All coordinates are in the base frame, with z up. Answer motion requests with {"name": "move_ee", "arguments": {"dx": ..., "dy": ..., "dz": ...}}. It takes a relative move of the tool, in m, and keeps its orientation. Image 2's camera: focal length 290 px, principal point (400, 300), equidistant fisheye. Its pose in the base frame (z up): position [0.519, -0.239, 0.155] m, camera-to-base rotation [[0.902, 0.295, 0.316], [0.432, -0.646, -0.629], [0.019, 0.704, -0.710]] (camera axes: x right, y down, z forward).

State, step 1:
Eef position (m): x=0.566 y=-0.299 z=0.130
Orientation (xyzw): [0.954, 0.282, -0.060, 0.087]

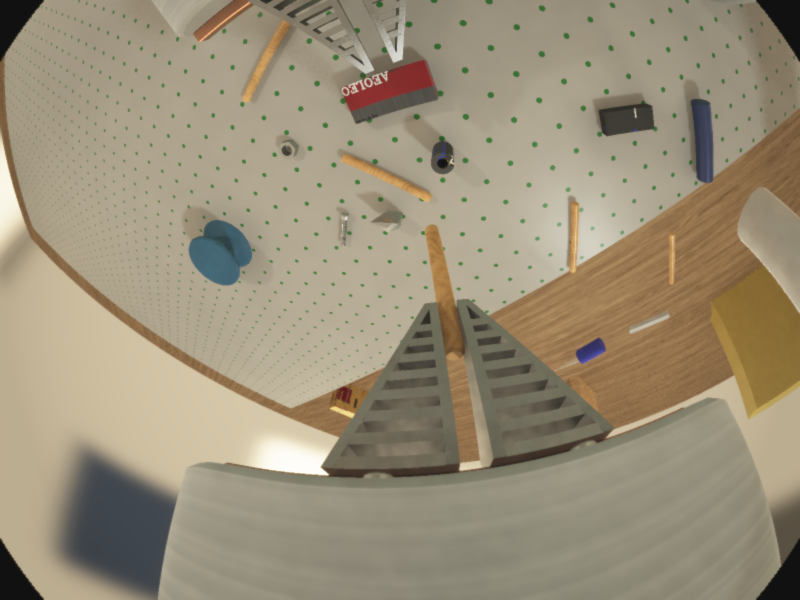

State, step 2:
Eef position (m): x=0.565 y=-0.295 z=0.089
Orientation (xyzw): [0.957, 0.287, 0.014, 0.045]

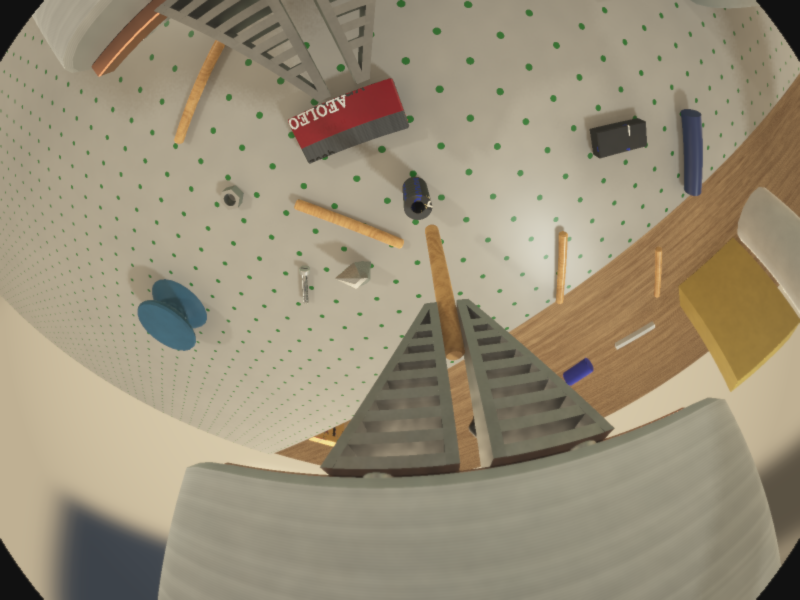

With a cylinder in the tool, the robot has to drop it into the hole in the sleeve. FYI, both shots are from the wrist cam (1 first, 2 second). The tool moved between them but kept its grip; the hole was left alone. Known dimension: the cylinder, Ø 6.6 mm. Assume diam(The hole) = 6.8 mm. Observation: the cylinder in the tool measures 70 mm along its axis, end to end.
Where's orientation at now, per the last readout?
[0.957, 0.287, 0.014, 0.045]

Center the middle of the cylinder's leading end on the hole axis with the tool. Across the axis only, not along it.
{"name": "move_ee", "arguments": {"dx": -0.008, "dy": 0.003, "dz": 0.000}}
